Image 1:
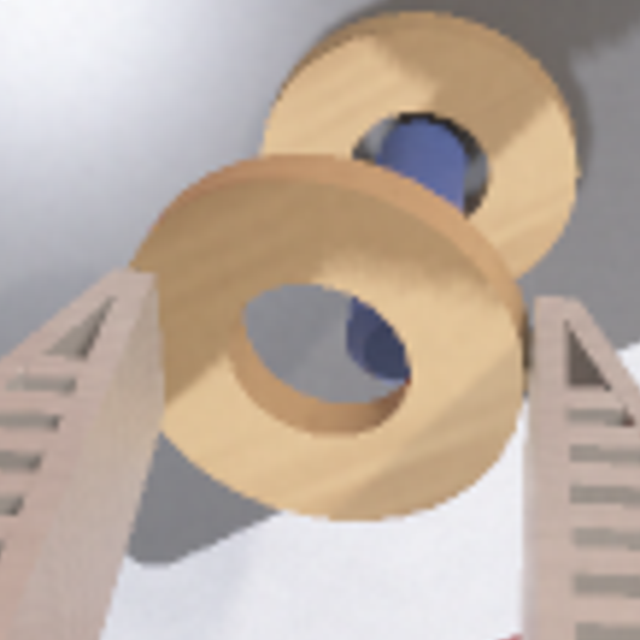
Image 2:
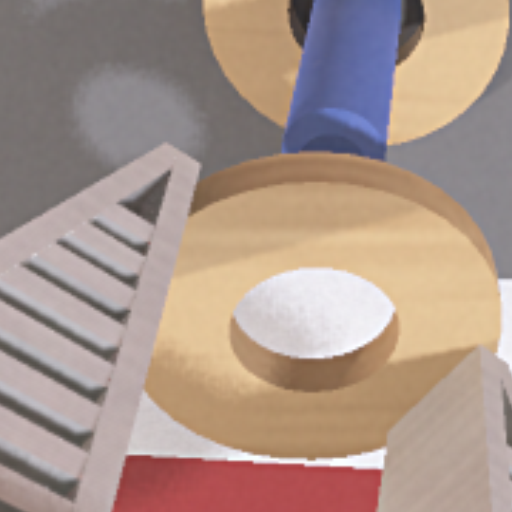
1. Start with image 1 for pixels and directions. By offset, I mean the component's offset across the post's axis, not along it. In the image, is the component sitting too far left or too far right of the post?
Left
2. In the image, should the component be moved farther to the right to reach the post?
Yes
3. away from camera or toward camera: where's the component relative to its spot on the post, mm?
toward camera, 8.3 mm
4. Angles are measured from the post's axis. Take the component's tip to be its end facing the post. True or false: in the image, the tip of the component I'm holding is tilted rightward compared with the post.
True
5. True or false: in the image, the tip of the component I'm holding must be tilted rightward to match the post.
False
